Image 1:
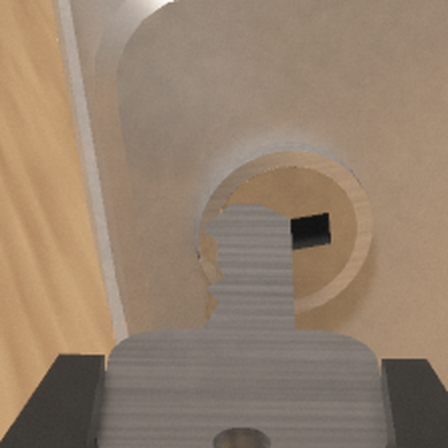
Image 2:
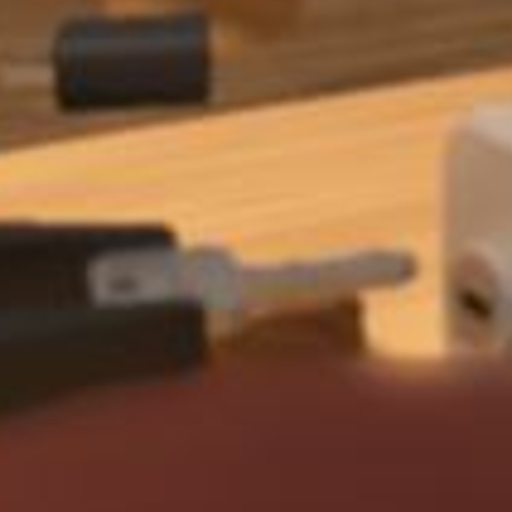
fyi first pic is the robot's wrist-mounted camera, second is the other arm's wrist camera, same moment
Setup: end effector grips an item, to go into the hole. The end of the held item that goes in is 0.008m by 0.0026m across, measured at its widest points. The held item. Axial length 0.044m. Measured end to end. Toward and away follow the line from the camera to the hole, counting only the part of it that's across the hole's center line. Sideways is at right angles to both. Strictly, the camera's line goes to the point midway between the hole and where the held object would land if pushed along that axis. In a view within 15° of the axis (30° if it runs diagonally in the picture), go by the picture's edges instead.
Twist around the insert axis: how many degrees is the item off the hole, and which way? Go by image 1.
7°, clockwise
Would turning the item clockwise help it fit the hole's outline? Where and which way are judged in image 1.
No.
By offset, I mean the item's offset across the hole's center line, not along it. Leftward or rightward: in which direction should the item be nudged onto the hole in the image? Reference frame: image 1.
Rightward
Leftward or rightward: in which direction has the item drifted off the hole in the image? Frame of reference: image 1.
Leftward
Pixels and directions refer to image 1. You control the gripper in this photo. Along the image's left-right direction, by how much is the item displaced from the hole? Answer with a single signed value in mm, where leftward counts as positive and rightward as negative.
+3 mm
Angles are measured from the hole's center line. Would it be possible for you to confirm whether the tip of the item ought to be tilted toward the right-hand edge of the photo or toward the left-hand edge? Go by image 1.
It ought to be tilted toward the left-hand edge.
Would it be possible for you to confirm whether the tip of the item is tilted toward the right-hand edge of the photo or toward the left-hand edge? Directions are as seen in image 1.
It is tilted toward the right-hand edge.
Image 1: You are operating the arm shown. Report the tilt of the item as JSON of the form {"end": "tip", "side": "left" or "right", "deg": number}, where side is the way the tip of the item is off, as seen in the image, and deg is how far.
{"end": "tip", "side": "right", "deg": 10}
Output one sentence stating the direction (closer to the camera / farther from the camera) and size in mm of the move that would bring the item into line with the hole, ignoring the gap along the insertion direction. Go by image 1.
Move it 7 mm farther from the camera.
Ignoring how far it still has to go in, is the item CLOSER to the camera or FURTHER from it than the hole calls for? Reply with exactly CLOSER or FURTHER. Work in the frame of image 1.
CLOSER
